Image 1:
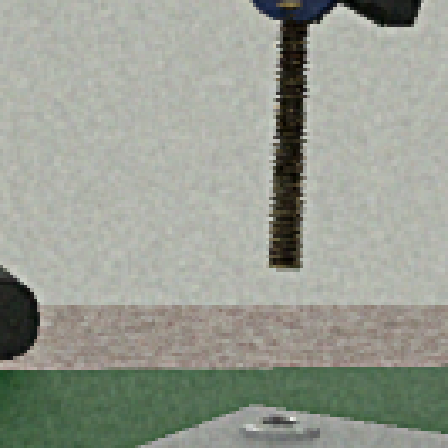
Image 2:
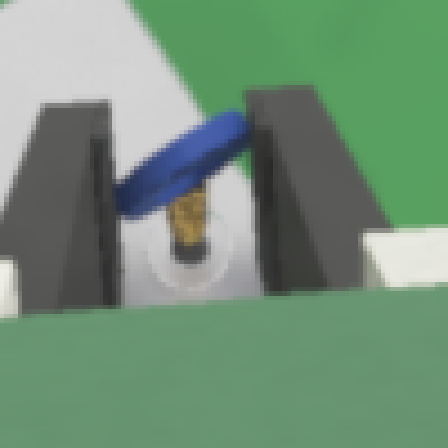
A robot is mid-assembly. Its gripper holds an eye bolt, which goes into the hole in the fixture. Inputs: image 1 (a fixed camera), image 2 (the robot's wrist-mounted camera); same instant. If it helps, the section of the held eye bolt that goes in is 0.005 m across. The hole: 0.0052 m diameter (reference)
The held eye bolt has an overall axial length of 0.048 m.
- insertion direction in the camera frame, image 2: [-0.01, 0.22, 0.98]
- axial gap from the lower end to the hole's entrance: 21.1 mm
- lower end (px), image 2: [187, 224]
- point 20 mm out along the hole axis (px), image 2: [187, 225]
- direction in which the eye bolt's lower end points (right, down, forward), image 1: [-0.04, 0.97, 0.22]
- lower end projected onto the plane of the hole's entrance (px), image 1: [279, 420]
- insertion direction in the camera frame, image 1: [-0.04, 0.97, 0.22]
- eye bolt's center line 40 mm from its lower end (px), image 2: [183, 166]
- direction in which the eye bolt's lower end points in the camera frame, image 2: [-0.01, 0.22, 0.98]

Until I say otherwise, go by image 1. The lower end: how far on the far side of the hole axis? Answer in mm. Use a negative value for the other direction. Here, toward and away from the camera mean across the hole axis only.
0.0
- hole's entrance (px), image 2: [189, 246]
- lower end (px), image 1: [284, 267]
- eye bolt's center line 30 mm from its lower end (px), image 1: [293, 37]
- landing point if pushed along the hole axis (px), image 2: [189, 246]
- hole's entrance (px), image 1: [279, 420]
